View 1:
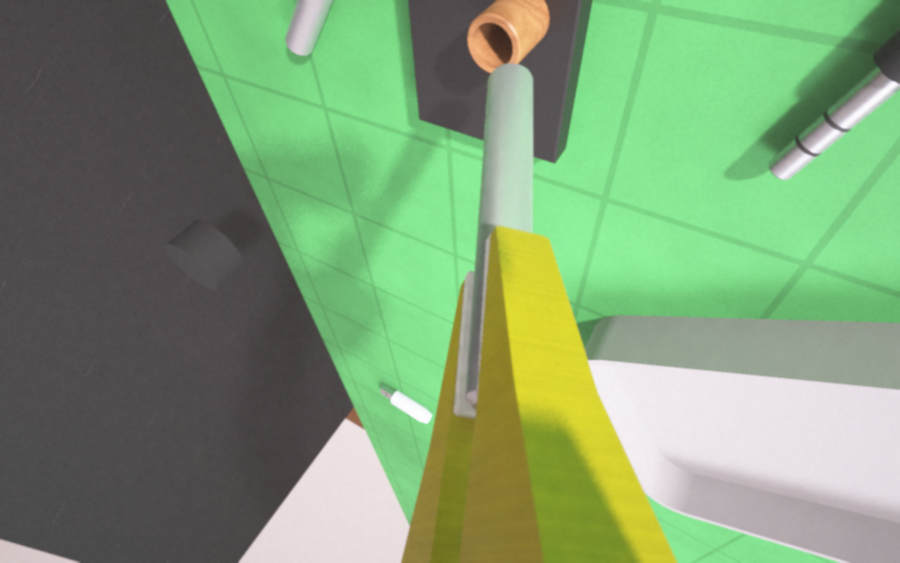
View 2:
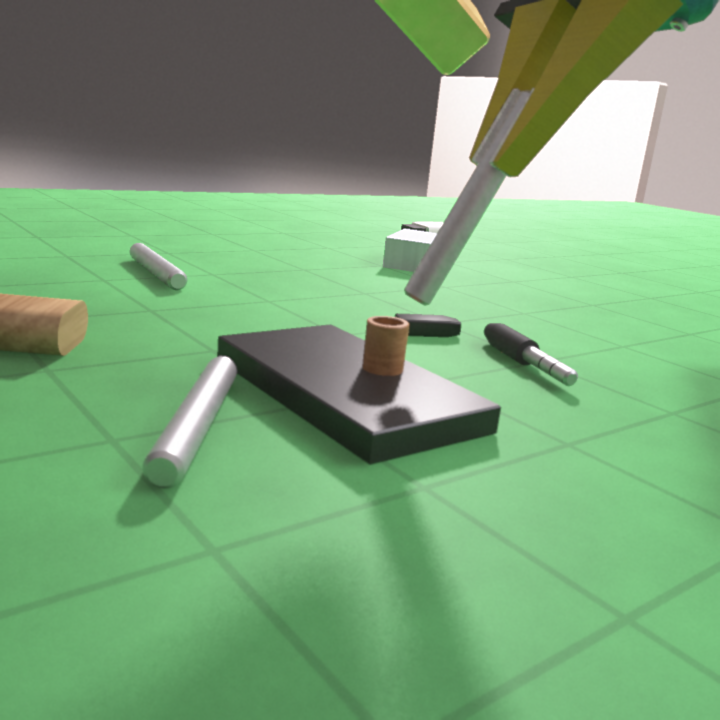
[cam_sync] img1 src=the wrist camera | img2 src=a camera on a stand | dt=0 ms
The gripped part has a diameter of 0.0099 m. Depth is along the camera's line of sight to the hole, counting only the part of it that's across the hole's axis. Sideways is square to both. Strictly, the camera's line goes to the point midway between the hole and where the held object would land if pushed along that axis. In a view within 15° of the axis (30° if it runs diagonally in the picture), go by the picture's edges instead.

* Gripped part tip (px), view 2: (414, 300)
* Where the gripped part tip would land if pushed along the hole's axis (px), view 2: (412, 321)
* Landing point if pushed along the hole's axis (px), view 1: (524, 64)
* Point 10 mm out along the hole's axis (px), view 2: (391, 291)
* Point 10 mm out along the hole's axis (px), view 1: (471, 66)

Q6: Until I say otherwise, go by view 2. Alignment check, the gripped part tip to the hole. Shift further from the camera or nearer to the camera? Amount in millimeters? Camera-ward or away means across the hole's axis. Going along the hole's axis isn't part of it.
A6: 3.6 mm nearer
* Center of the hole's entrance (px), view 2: (388, 321)
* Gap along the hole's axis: 7.1 mm
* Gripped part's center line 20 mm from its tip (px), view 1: (507, 145)
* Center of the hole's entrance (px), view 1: (492, 45)

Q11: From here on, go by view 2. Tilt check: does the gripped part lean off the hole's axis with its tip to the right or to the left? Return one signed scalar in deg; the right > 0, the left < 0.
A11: -24.0
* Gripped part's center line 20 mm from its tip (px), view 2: (446, 246)

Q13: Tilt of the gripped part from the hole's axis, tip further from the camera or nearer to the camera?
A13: Nearer

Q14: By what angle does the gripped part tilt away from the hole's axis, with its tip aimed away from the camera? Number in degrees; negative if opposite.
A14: -11.3
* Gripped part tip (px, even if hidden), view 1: (510, 79)
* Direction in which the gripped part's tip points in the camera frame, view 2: [-0.50, 0.85, 0.13]
